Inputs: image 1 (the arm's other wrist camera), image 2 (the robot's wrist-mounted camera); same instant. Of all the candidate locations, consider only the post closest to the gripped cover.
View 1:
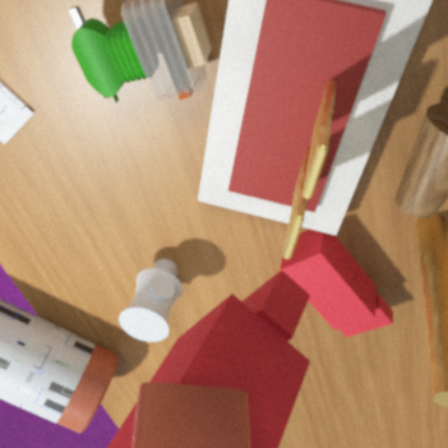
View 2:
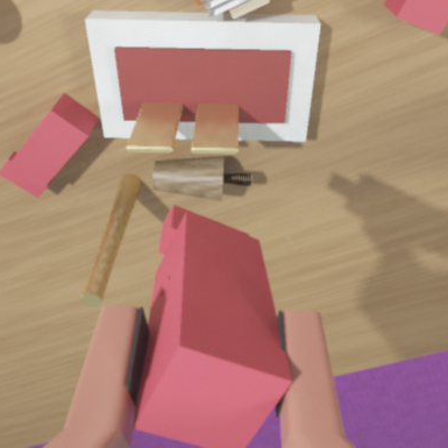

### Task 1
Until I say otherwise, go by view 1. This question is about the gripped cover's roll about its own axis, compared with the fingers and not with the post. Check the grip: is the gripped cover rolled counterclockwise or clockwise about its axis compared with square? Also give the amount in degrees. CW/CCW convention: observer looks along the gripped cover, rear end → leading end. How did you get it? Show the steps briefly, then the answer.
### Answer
Across its leading end, its midline runs from (247, 296) to (275, 320)
Square in the fingers, that would run from (244, 301) to (278, 316)
So it's rolled about 25° clockwise
=> Clockwise, 25 degrees

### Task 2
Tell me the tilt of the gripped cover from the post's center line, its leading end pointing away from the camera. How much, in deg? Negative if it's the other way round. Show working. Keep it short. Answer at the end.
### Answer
Leading end at (261, 308)
20 mm back along its center line: (235, 359)
If it were straight, that would be at (249, 367)
The difference has a component of 4.5 px closer to the camera
At about 2.33 px/mm, that's 4.5 / 2.33 = 1.9 mm
Its rear end leans asin(1.9 / 20) = 5° that way, so its leading end points farther from the camera
=> +5

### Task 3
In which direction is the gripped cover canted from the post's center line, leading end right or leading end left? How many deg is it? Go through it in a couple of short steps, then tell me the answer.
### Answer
Leading end at (261, 308)
20 mm back along its center line: (235, 359)
If it were straight, that would be at (249, 367)
The difference has a component of 14.8 px left
At about 4.01 px/mm, that's 14.8 / 4.01 = 3.7 mm
Its rear end leans asin(3.7 / 20) = 11° that way, so its leading end points right
=> Right, 11 degrees

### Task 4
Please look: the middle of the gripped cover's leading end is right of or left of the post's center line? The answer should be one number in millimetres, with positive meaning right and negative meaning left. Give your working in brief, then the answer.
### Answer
Leading end at (261, 308), post at (314, 174)
Gap along the axis ≈ 67.8 mm
Pushed straight on, it lands at (290, 168)
Its miss has a component of 25.2 px left
Scale that way ≈ 2.8 px/mm
Offset = 25.2 / 2.8 = 9.0 mm
=> -9.0

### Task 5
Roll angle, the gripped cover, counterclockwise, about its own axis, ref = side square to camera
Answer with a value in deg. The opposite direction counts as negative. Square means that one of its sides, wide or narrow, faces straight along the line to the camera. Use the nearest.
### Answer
-19

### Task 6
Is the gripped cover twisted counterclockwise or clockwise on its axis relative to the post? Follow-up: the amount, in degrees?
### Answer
Clockwise, 26 degrees

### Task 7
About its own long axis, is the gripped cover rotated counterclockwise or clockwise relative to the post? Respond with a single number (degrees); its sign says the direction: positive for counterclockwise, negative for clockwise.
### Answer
-26
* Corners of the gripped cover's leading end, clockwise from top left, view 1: (217, 320), (281, 268), (311, 295), (243, 342)
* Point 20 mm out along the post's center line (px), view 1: (309, 209)
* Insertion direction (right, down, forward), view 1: [0.22, -0.68, 0.70]
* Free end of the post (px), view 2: (214, 152)
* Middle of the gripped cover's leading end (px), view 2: (206, 230)
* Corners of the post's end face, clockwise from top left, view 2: (192, 150), (236, 150), (236, 154), (192, 153)
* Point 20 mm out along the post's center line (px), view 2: (212, 175)
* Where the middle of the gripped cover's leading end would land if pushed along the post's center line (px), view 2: (214, 136)

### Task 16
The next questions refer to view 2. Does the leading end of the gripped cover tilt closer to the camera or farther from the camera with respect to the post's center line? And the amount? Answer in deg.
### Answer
Farther, 12 degrees
